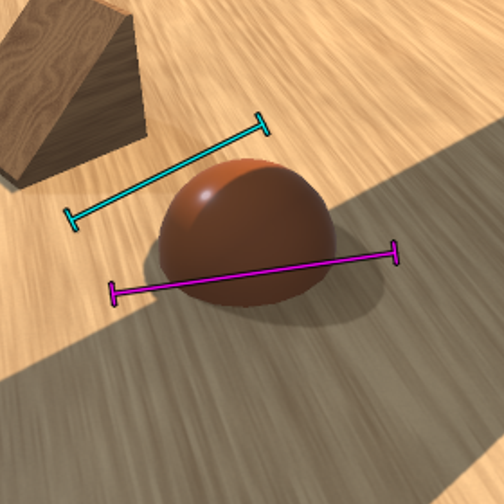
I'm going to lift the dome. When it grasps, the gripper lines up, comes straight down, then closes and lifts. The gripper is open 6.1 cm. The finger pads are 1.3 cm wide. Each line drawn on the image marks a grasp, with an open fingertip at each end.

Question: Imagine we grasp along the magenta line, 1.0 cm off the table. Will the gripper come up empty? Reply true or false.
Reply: true
